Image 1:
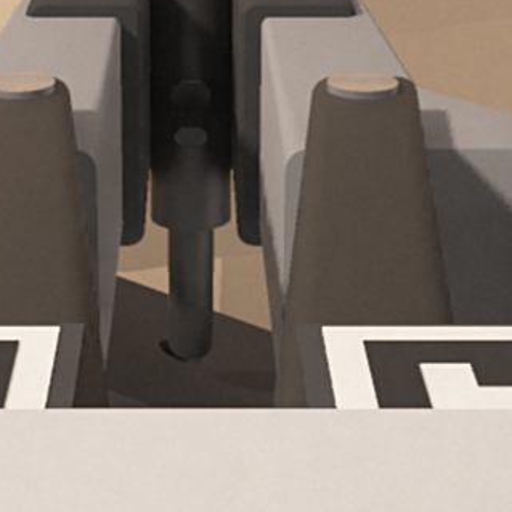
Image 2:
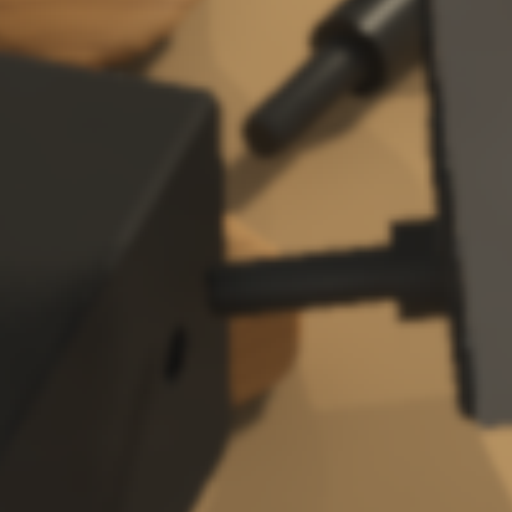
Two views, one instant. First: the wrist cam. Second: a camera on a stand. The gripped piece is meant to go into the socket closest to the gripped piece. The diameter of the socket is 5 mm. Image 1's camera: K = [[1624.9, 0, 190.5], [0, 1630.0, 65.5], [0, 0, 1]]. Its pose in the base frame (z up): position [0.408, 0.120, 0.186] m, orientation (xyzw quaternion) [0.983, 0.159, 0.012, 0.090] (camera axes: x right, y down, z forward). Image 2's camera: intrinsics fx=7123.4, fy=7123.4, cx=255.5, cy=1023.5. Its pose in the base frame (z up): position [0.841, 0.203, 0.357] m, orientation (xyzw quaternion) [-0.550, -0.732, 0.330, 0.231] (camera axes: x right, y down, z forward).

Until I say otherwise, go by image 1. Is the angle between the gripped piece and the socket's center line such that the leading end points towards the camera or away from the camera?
Away
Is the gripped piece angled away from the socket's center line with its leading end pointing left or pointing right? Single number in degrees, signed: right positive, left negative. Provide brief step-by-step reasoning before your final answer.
Leading end at [190, 350]
30 mm back along its center line: [190, 59]
If it were straight, that would be at [300, 72]
The difference has a component of 105.5 px left
At about 10.46 px/mm, that's 105.5 / 10.46 = 10.1 mm
Its back end leans asin(10.1 / 30) = 20° that way, so its leading end points right
Final answer: 20
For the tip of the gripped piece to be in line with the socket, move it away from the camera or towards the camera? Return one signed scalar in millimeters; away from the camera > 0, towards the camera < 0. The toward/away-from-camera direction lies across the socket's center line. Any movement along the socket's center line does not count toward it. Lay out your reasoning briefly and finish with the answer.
Image 1: leading end at [190, 350], socket at [180, 352]
Image 2: leading end at [208, 291], socket at [175, 356]
Let g be the gap along the axis, d the offset away from image 1's camera, and s the offset to the right in image 1
s ≈ 0.9 mm
In image 1 it looks 0.5 mm out along the axis: 0.94 g + 0.33 d = 0.5
In image 2 it looks -5.3 mm across the axis (down is positive): 0.85 d + 0.53 s = -5.3
Solving: g = 2.9 mm, d = -6.8 mm
Final answer: 6.8
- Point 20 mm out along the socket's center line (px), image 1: [249, 176]
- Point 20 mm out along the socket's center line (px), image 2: [423, 403]
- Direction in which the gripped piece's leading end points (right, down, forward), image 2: [-0.99, 0.10, 0.06]
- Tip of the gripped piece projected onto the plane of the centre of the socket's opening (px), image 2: [172, 285]
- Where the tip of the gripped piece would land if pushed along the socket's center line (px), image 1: [180, 376]
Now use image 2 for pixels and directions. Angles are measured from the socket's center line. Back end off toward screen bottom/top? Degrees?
Toward screen top, 17°
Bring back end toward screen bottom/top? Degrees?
Toward screen bottom, 17°
